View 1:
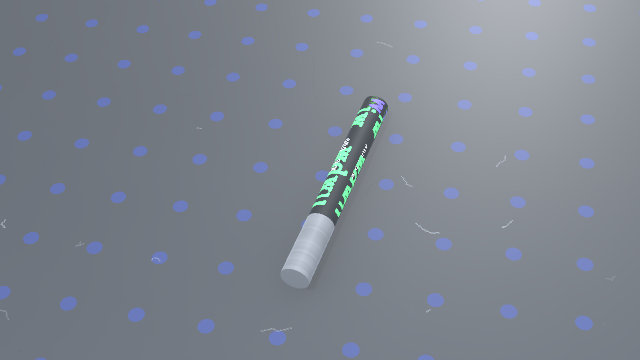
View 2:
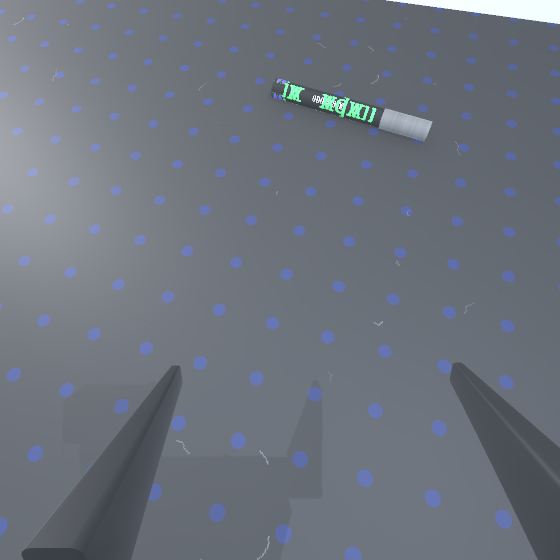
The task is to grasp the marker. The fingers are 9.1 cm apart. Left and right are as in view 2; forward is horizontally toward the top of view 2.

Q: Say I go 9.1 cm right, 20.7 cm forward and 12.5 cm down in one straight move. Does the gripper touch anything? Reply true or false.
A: true
